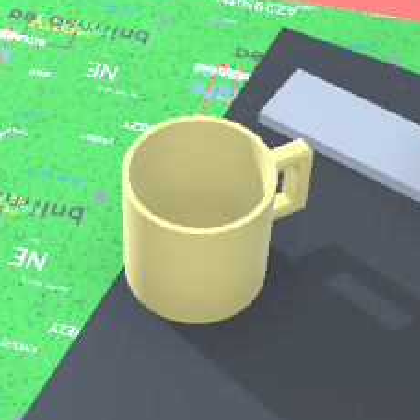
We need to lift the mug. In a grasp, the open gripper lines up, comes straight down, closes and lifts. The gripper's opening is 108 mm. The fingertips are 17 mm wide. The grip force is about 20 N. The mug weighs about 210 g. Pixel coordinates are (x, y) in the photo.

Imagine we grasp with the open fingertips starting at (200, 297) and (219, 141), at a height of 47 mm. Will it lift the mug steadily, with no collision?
Yes.
